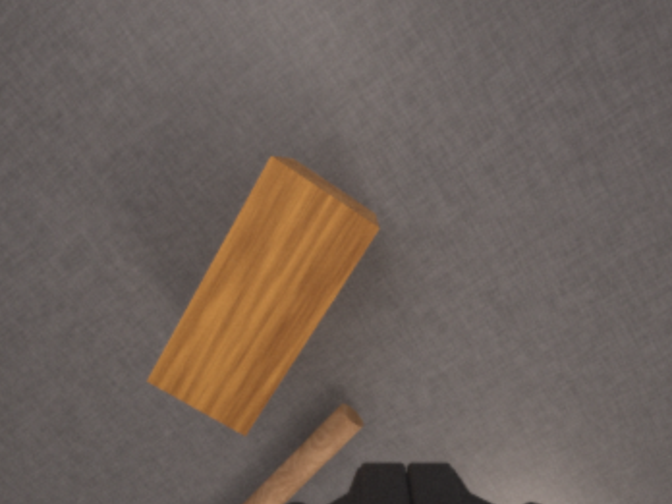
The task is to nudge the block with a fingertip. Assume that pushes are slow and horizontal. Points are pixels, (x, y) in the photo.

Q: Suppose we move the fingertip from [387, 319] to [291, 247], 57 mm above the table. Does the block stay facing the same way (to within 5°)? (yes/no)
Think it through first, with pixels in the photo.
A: In the photo, it goes mostly left.
The center of mass is at [270, 290]. Projected to the push's height, it's at [263, 299].
The push's line passes above the center of mass.
Pushing left, above the center of mass, turns it counterclockwise.
Answer: no
